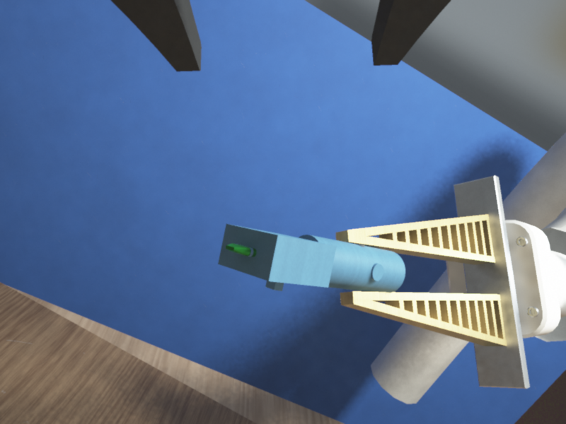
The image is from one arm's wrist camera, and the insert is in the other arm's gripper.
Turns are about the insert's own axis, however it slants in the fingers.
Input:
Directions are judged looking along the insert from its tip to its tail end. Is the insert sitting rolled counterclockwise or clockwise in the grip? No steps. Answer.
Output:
Clockwise
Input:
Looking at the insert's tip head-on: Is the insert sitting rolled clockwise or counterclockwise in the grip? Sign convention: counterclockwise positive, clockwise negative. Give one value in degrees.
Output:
-18
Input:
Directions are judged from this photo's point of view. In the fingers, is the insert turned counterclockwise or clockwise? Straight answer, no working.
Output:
Clockwise
